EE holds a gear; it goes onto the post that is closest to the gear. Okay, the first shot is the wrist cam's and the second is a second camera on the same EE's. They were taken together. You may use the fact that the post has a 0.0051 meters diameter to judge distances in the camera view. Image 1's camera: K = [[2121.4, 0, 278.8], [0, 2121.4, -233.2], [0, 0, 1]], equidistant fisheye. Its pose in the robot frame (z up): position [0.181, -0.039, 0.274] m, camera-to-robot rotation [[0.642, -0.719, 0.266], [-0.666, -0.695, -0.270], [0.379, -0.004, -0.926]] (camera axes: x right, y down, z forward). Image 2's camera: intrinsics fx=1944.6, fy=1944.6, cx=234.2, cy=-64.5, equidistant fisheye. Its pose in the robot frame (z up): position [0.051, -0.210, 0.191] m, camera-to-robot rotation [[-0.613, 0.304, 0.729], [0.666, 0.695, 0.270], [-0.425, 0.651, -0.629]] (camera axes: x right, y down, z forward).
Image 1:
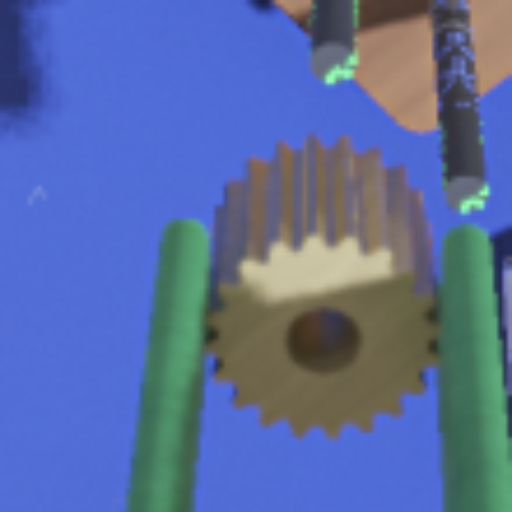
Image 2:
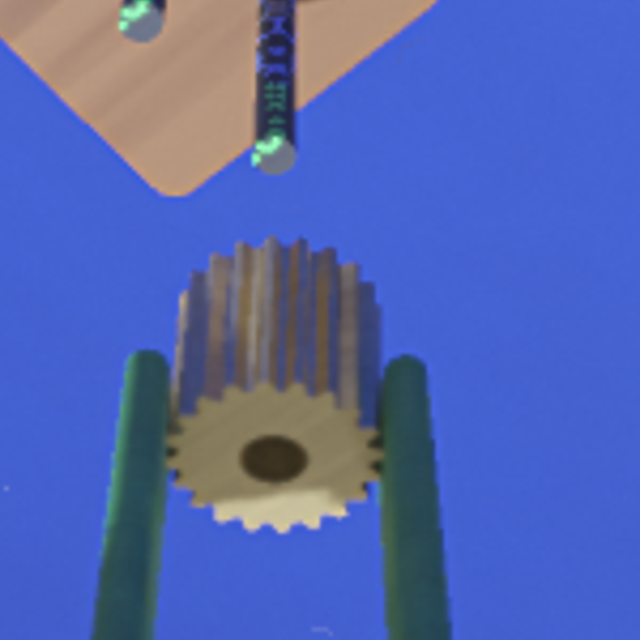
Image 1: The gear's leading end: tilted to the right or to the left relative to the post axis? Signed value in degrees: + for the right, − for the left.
-1.1
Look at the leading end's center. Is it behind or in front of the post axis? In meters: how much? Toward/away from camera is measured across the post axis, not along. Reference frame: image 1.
0.0004 m in front
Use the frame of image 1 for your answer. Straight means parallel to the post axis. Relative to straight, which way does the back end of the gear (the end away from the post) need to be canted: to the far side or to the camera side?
Far side
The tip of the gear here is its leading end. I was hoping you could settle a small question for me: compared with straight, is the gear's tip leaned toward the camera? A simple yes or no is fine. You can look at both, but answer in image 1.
No
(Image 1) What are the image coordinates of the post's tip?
x=332, y=63
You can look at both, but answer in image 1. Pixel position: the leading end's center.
x=321, y=231
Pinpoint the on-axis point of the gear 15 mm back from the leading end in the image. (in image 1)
x=322, y=307
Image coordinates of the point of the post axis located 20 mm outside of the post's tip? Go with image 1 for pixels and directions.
x=331, y=163
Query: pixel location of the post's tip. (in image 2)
x=274, y=156
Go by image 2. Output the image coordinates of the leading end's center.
x=280, y=313
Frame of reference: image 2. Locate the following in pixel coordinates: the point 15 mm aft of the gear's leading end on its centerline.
x=275, y=415
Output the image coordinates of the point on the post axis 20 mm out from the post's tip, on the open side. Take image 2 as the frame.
x=272, y=245
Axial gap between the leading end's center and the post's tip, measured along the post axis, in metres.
0.0325 m
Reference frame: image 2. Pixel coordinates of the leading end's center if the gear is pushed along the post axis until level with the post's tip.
x=282, y=159
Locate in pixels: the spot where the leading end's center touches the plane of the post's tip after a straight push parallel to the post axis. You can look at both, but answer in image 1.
x=324, y=59
